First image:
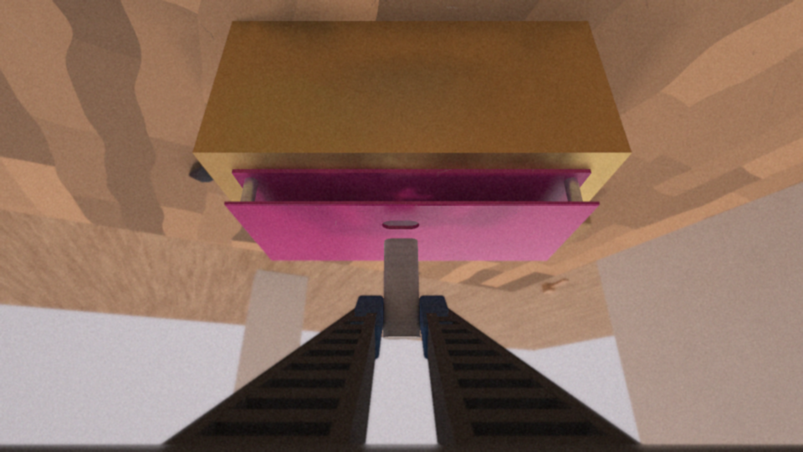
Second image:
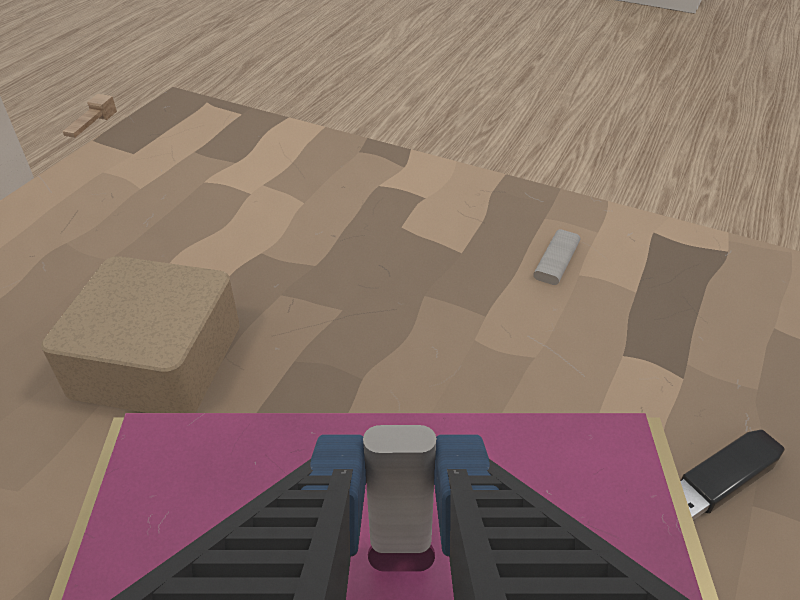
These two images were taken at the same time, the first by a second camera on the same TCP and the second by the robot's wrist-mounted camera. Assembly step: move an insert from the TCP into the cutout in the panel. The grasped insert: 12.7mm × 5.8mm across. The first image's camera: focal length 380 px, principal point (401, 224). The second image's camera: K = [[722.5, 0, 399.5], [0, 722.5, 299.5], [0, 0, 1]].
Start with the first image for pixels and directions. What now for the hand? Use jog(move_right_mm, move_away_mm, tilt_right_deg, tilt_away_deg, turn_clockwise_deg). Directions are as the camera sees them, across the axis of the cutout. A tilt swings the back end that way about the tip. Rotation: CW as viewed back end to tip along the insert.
jog(-0.1, 0.3, 0, 0, 0)
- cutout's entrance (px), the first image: (400, 225)
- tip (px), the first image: (401, 241)
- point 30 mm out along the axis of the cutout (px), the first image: (400, 301)
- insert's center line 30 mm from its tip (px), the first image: (401, 321)
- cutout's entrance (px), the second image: (401, 554)
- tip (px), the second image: (400, 540)
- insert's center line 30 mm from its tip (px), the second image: (399, 456)
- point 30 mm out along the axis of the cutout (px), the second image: (401, 476)
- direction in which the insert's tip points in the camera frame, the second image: [0.01, 0.73, 0.69]
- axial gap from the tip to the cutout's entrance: 7.0 mm
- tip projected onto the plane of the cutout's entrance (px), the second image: (400, 556)
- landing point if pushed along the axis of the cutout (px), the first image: (401, 224)
